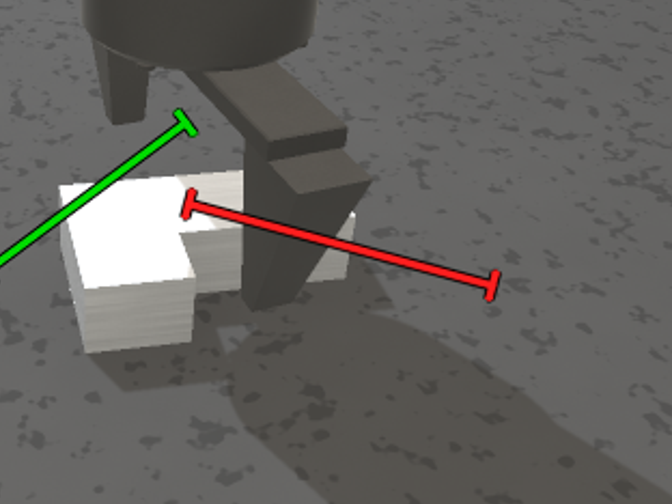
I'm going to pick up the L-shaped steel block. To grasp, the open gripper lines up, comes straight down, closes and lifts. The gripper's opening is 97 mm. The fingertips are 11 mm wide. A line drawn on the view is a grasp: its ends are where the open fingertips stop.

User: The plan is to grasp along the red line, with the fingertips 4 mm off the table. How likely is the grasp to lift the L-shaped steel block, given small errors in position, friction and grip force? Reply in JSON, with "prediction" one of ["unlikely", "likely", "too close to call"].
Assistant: {"prediction": "unlikely"}
